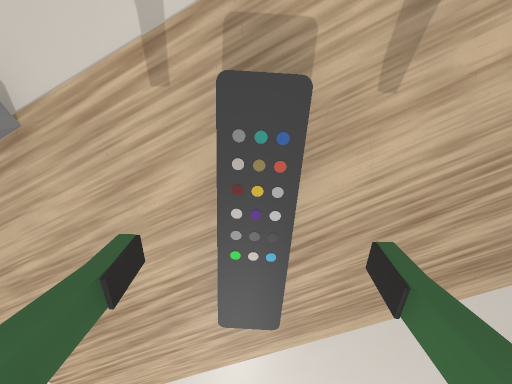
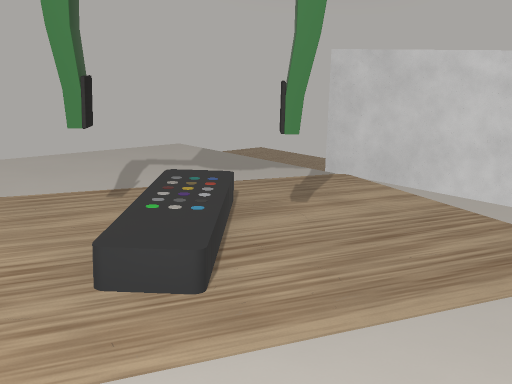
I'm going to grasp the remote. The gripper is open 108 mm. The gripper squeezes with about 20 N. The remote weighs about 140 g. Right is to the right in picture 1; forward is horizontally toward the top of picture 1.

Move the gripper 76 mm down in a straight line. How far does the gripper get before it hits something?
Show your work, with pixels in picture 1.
Path of the gripper's tip: (255, 251) to (257, 189)
Height above the table: 57 mm to -19 mm
After 58 mm, a finger hits the table at (338, 192).
Answer: About 58 mm
